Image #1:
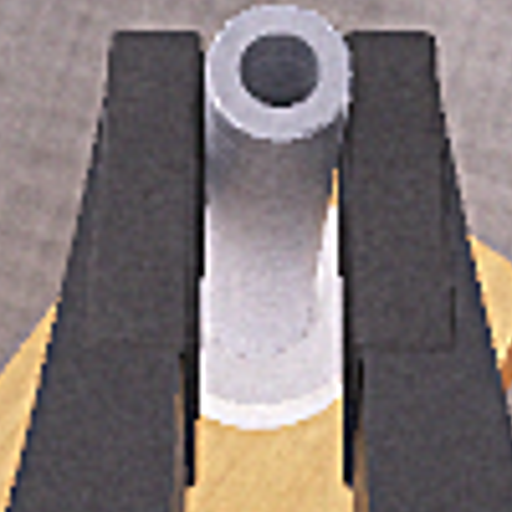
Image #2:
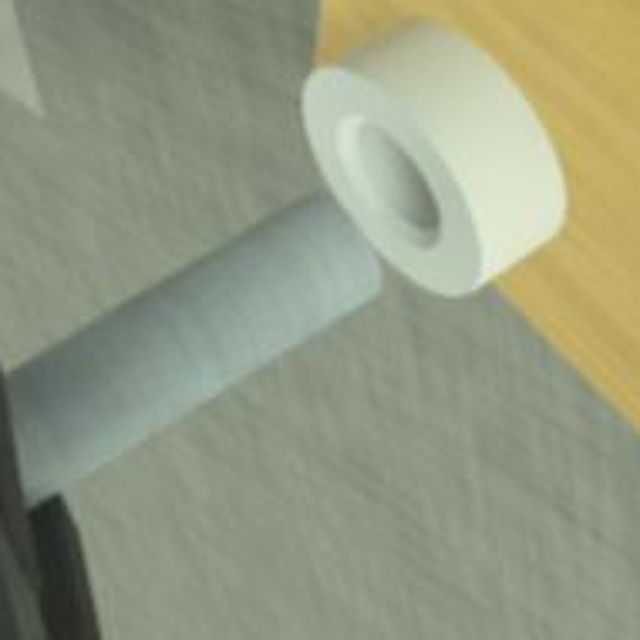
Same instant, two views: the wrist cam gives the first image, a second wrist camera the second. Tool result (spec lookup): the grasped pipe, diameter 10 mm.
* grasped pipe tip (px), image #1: [256, 303]
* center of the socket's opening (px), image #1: [258, 291]
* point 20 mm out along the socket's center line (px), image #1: [257, 222]
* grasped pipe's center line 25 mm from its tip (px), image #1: [265, 212]
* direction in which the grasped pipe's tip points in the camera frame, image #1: [-0.03, 0.37, 0.93]
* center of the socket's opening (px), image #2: [388, 182]
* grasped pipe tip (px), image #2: [341, 242]
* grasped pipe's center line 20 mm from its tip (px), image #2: [143, 363]
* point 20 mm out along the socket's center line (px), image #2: [201, 304]
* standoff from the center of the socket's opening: 8 mm
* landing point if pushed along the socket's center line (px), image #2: [415, 194]
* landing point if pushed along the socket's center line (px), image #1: [256, 327]
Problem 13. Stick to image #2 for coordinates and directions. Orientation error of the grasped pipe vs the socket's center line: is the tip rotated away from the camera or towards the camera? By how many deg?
1° away
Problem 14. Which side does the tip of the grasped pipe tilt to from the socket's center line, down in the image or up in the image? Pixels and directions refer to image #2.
down
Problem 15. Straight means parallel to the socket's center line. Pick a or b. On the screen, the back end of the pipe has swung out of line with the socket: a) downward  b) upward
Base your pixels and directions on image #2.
b
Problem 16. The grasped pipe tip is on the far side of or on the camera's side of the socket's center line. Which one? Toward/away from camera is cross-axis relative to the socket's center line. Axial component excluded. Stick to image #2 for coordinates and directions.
camera's side
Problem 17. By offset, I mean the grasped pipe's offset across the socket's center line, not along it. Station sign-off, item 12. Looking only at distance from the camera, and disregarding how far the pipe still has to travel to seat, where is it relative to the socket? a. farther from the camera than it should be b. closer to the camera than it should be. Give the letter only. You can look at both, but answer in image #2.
b
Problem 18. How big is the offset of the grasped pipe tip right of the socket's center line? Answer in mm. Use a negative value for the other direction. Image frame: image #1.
0
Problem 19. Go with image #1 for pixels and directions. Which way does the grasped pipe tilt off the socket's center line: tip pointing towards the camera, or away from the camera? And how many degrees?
0°
